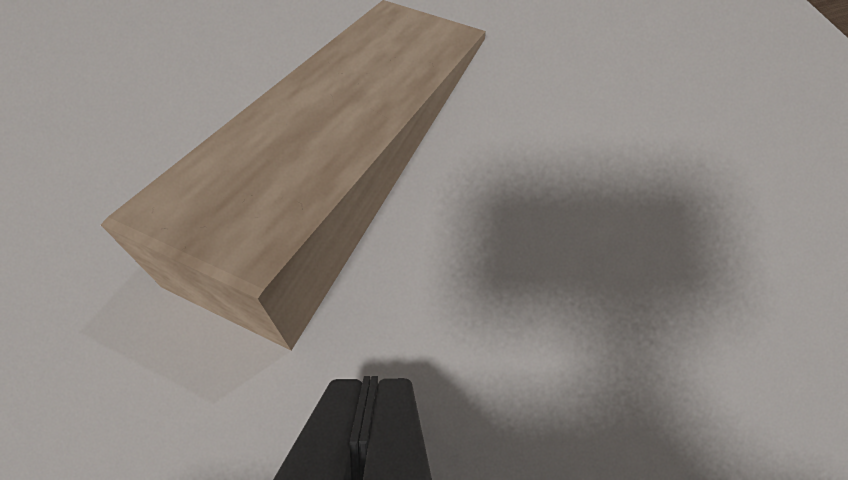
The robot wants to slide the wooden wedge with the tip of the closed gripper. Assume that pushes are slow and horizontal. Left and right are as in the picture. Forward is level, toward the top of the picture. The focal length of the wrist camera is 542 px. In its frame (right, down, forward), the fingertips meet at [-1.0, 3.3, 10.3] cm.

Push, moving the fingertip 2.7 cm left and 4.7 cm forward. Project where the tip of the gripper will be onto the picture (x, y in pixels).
[265, 205]

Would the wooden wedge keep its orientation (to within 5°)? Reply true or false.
false
